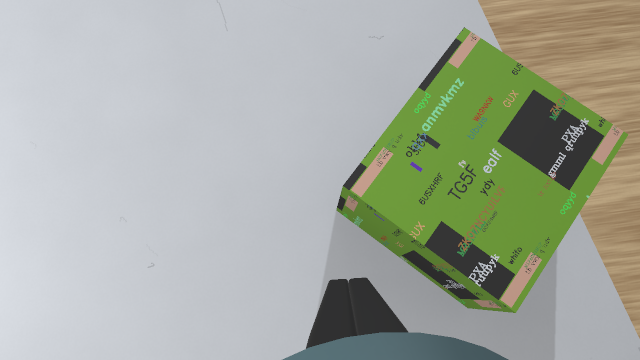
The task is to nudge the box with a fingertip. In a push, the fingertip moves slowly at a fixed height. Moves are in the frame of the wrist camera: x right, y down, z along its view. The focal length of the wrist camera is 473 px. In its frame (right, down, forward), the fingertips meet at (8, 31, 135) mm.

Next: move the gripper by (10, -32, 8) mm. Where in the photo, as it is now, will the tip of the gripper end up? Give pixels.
(379, 178)

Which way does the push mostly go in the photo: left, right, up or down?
up

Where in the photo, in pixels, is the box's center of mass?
(466, 176)

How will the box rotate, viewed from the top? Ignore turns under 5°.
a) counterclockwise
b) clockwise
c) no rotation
b

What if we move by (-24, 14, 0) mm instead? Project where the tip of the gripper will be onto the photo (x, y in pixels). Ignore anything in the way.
(262, 340)

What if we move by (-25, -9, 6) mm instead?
(264, 256)

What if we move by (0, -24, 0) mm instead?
(348, 205)

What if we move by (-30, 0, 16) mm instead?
(252, 277)

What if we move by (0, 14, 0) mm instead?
(348, 337)

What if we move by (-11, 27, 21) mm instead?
(311, 356)
